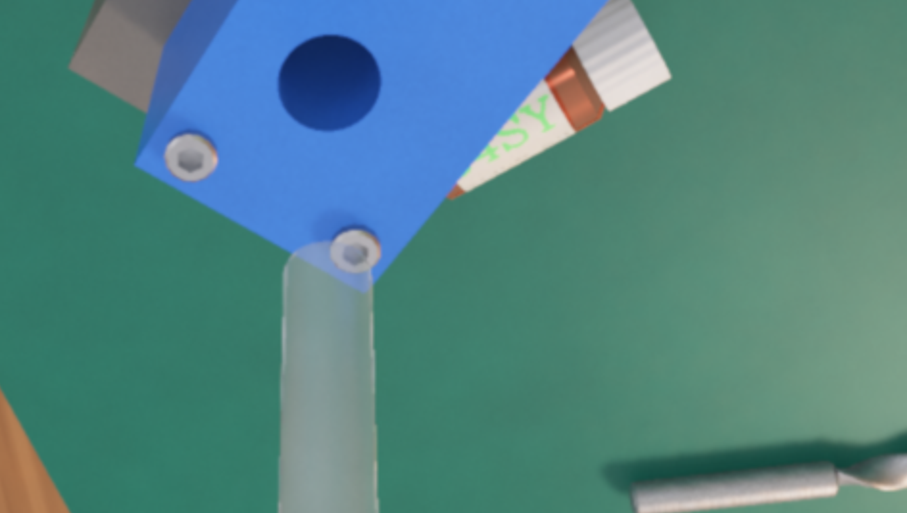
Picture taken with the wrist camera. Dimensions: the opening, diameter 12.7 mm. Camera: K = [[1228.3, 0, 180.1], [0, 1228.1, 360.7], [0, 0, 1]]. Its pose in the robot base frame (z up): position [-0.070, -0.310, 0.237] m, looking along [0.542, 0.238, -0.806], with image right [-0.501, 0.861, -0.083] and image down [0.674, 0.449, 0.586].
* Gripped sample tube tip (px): (327, 265)
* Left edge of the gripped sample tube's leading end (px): (288, 266)
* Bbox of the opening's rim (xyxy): [277, 34, 381, 131]
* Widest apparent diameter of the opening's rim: 104 px
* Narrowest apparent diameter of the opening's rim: 96 px
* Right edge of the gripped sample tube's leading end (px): (366, 264)
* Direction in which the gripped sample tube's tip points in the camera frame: [0.06, -0.85, 0.53]
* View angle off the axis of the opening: 23 deg
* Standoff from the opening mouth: 35.1 mm
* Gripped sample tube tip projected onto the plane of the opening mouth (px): (323, 118)
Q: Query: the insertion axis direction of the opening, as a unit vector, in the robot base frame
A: [0.00, 0.00, -1.00]
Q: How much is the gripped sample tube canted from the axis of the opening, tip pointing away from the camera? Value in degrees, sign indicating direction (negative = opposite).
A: -22
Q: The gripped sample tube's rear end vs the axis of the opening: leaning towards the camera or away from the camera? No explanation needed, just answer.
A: Away
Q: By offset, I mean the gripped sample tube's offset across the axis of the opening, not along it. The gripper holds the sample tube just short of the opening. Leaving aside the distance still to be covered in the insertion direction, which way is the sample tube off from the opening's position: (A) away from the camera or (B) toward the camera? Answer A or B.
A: A
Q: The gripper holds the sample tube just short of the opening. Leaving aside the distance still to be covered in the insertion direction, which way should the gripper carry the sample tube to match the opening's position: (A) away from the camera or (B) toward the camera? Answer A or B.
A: B
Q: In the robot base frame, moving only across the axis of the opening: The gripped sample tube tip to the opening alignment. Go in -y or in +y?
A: -y
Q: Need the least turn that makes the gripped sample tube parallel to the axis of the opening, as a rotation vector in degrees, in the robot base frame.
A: [12, -18, 0]
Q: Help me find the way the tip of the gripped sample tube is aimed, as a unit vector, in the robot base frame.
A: [-0.31, -0.20, -0.93]
